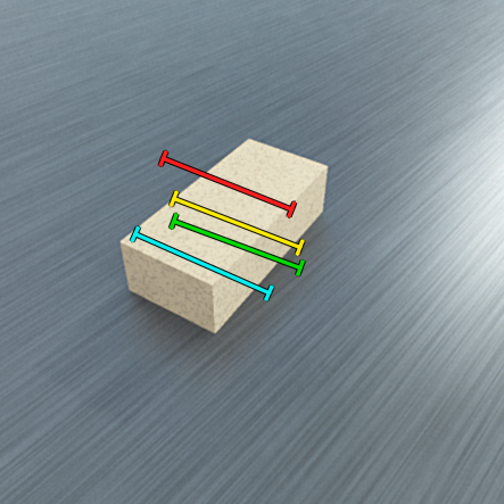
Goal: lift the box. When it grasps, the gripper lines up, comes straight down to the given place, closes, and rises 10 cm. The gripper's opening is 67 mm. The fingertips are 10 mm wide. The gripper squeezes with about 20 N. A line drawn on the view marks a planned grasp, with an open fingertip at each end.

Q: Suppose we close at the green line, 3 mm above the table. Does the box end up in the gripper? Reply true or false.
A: true
